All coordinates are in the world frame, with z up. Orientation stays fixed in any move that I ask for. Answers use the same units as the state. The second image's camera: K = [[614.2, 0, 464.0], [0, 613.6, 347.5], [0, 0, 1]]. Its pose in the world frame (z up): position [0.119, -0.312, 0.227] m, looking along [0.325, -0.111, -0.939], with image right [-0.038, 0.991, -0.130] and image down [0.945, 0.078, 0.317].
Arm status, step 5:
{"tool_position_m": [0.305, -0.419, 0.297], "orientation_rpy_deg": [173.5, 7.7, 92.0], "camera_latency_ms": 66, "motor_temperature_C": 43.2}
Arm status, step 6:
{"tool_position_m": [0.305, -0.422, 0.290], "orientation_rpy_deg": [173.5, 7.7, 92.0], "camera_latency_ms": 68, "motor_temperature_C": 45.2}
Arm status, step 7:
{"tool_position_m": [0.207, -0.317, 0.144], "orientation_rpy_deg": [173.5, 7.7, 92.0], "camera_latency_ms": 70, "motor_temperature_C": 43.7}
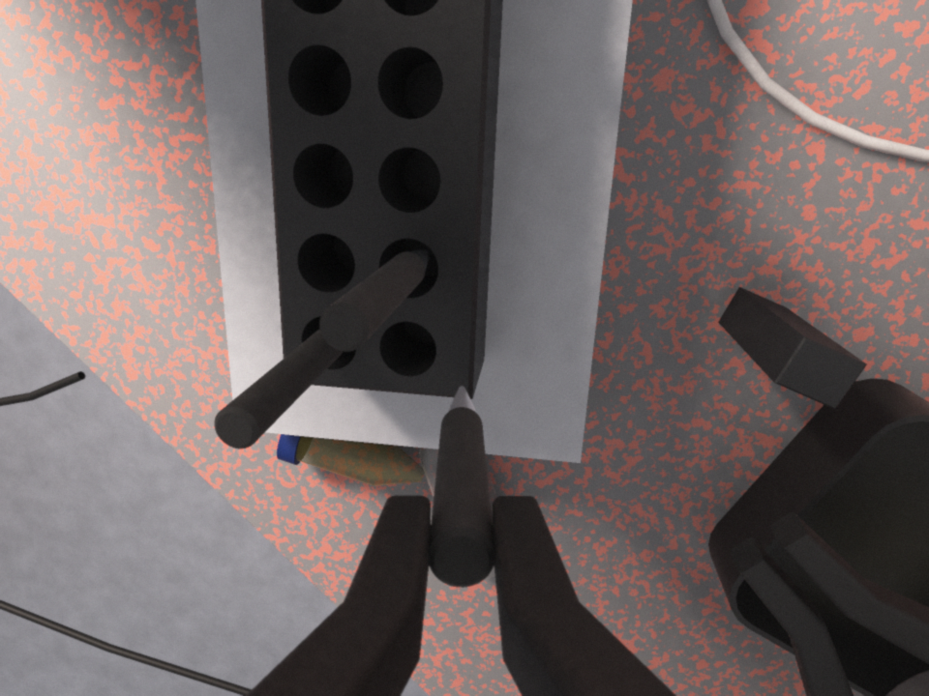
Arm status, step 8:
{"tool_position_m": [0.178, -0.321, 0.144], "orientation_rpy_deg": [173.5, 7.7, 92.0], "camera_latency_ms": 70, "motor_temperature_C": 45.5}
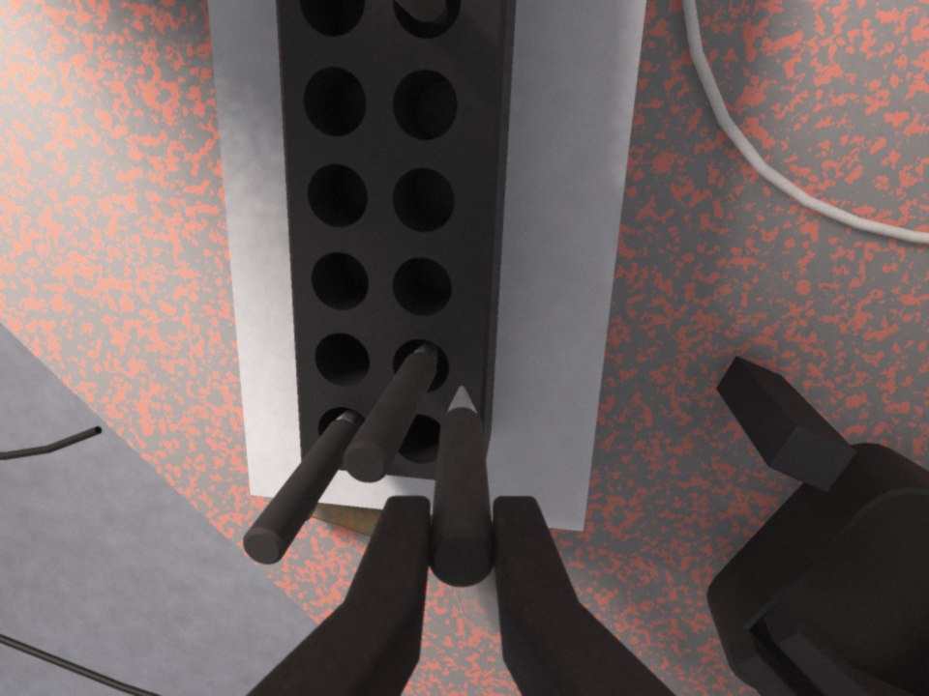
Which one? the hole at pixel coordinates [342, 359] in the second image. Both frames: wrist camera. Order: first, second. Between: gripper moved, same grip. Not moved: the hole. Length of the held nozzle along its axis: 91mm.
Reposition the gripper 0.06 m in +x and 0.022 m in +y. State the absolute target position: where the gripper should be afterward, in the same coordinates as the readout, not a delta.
[0.238, -0.299, 0.144]
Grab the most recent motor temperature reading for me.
45.5 C
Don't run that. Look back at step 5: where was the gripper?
[0.305, -0.419, 0.297]
